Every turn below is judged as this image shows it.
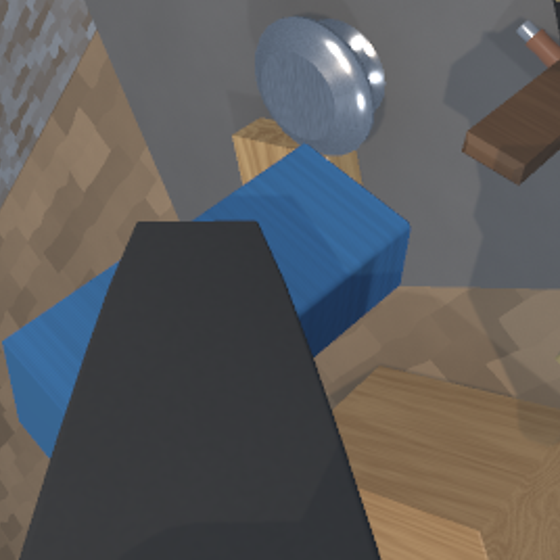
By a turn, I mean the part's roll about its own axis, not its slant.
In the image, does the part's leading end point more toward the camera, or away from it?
Away
